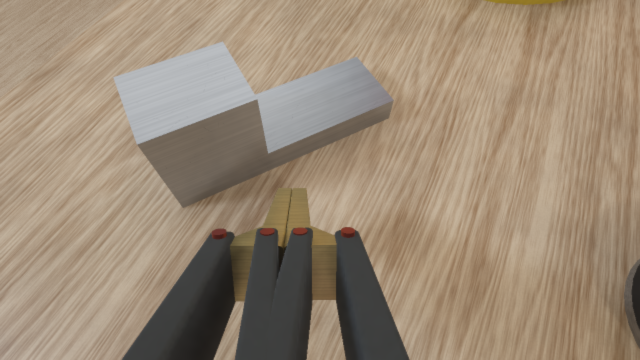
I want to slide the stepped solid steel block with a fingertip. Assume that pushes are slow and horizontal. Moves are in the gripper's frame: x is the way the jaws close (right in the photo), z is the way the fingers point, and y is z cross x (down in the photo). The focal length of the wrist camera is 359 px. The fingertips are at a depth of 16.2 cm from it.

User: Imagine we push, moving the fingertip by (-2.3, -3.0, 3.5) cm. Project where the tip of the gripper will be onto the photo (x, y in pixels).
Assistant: (250, 129)

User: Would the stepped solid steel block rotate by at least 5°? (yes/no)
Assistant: no

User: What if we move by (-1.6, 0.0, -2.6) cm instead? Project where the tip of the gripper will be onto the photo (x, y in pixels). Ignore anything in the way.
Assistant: (247, 236)

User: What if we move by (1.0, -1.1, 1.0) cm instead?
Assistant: (314, 179)

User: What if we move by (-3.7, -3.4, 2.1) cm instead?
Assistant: (215, 126)

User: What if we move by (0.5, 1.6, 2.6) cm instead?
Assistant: (304, 216)

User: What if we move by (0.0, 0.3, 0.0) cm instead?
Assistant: (292, 215)
